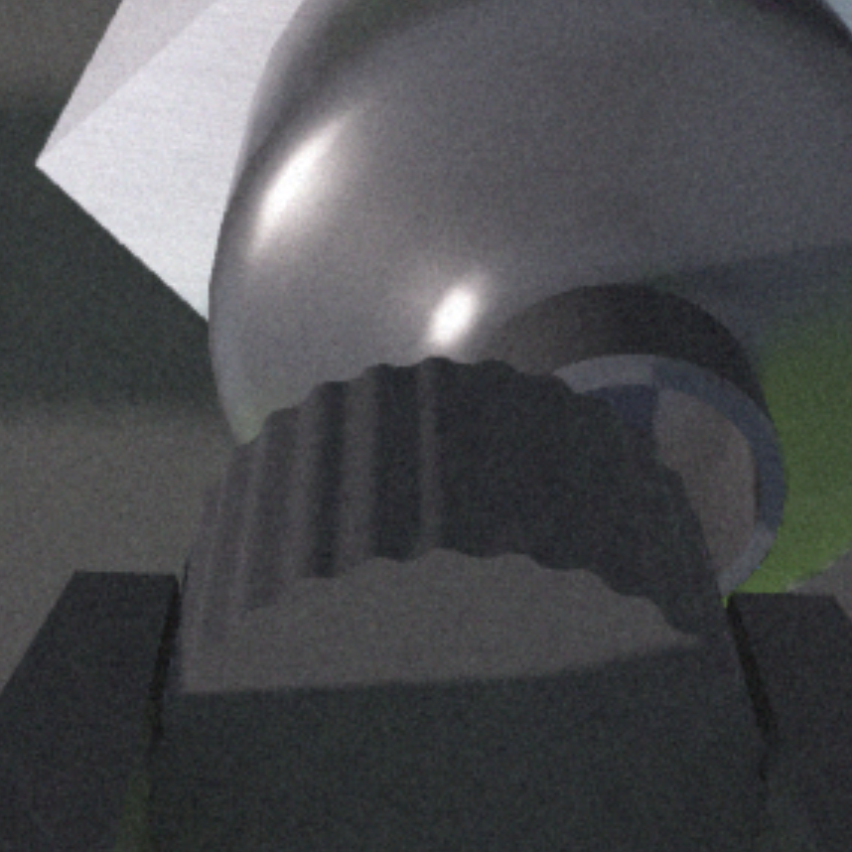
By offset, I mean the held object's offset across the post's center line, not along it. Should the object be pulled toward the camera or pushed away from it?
pushed
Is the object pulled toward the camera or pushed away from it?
pulled
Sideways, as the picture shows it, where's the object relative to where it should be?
Too far left
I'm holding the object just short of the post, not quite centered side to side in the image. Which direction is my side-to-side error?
Leftward.
